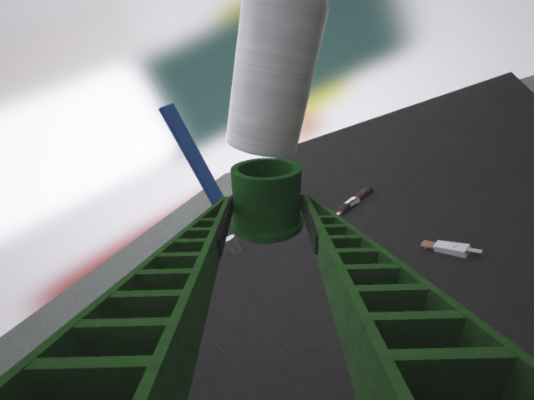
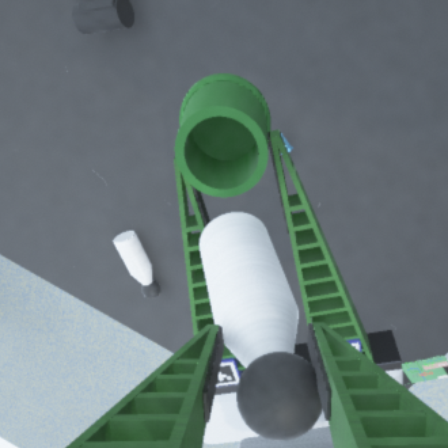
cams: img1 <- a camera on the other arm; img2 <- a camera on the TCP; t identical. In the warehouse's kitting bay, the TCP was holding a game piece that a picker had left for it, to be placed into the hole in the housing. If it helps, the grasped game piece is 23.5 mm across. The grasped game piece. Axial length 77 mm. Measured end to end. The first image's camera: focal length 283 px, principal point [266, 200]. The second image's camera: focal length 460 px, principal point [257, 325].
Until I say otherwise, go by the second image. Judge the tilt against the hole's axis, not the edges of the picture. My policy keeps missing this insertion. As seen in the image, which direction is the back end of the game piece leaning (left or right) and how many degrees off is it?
Right, 11 degrees
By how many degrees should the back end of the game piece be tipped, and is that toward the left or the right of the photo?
11°, toward the left.
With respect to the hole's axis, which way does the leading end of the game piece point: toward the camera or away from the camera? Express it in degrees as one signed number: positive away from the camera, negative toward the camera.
2
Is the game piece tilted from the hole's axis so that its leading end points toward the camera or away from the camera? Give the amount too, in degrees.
away, 2°
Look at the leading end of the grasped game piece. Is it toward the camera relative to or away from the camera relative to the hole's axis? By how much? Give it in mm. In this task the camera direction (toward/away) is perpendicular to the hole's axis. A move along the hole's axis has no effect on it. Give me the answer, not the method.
away, 23 mm
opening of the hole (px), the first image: [266, 167]
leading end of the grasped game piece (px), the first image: [261, 145]
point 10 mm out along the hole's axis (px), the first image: [265, 144]
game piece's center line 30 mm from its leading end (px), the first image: [278, 44]
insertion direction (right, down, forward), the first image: [0.02, 0.91, 0.41]
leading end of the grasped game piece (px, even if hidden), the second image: [234, 242]
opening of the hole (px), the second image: [221, 154]
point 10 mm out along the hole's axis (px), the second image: [219, 168]
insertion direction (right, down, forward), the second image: [0.00, -0.70, 0.72]
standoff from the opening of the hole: 15 mm
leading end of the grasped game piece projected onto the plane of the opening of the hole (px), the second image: [235, 218]
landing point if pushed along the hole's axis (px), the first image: [262, 188]
